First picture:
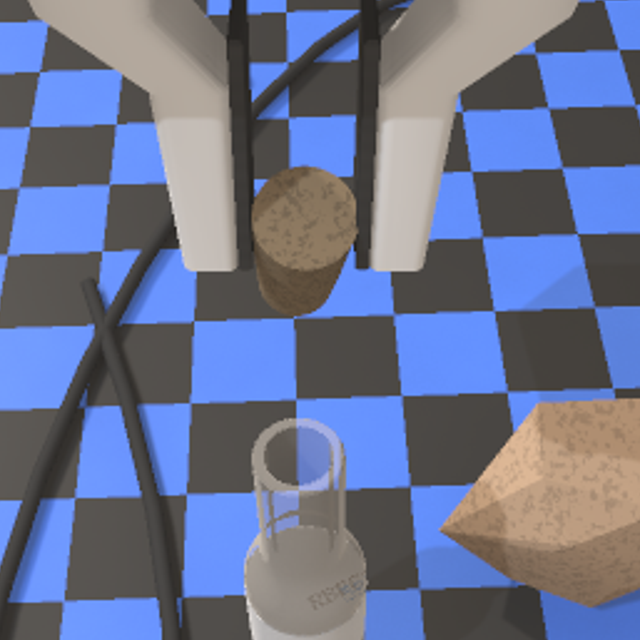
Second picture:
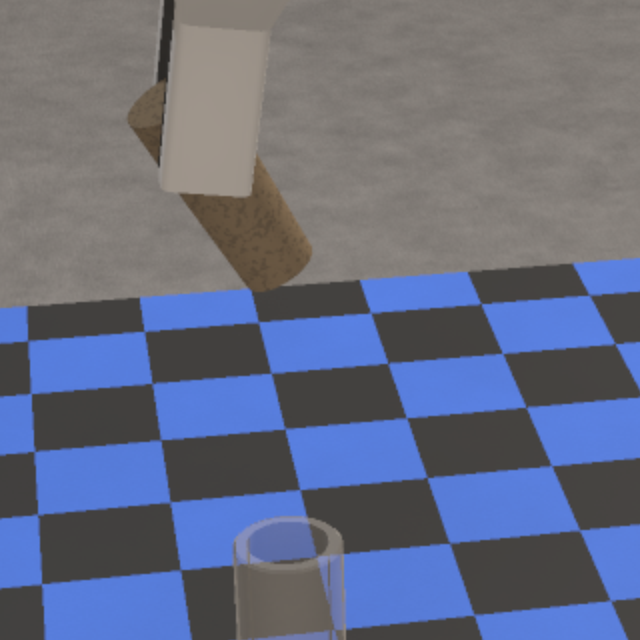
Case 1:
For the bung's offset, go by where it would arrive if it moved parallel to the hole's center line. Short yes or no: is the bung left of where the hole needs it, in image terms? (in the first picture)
No
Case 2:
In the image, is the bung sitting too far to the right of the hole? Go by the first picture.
Yes
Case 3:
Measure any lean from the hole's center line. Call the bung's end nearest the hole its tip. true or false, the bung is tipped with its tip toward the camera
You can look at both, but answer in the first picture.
false
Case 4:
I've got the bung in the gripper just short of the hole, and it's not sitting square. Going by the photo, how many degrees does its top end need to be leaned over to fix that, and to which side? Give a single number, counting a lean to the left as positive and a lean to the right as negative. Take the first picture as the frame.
3°
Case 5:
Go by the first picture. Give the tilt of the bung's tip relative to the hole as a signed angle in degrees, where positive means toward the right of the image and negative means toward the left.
-3°
